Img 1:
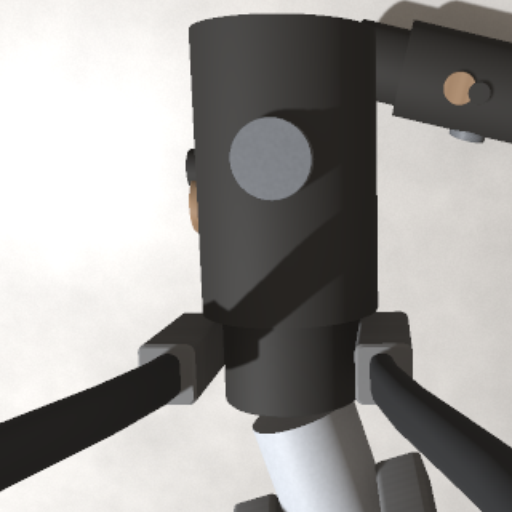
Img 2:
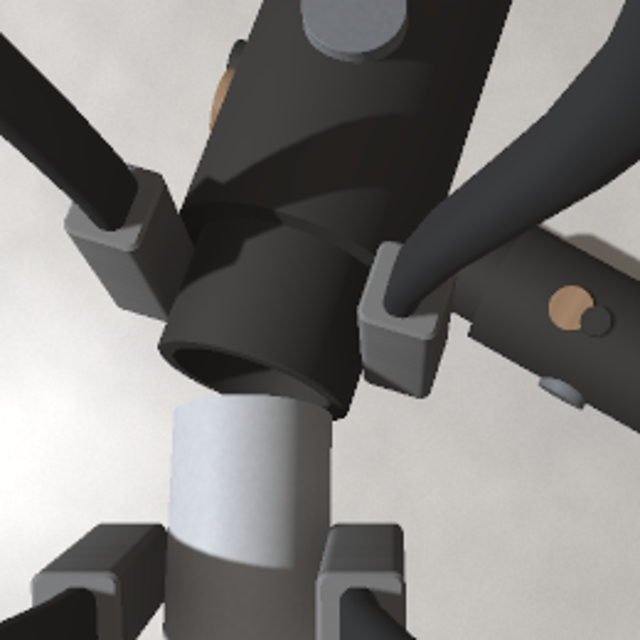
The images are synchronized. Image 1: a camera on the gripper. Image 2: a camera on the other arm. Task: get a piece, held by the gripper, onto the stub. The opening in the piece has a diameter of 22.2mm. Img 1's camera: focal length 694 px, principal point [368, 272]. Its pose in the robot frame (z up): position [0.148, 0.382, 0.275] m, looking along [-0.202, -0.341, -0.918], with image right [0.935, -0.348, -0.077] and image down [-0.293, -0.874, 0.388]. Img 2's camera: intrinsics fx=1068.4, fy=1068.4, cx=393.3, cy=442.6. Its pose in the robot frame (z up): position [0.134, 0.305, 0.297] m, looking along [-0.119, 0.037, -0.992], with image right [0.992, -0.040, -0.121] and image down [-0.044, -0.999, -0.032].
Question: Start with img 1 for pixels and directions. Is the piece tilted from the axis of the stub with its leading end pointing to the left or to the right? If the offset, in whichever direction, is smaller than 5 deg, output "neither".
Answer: Left
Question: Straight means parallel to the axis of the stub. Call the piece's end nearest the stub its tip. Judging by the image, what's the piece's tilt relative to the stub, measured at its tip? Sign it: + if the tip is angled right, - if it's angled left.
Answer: -17°
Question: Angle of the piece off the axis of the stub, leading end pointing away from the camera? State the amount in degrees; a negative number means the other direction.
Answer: 4
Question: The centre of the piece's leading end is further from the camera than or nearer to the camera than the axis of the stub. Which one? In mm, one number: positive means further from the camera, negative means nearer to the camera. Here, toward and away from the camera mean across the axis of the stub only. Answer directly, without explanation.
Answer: -2
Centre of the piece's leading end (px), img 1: [293, 393]
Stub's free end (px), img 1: [301, 408]
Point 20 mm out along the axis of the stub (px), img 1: [269, 317]
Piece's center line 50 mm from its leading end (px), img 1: [286, 138]
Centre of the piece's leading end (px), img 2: [252, 383]
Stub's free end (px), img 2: [253, 416]
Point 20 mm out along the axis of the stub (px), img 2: [258, 277]
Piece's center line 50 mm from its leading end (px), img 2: [367, 66]
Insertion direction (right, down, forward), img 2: [0.00, 0.97, -0.24]
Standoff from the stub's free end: 4 mm
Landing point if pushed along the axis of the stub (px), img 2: [251, 413]
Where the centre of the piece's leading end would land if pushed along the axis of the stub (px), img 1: [300, 411]
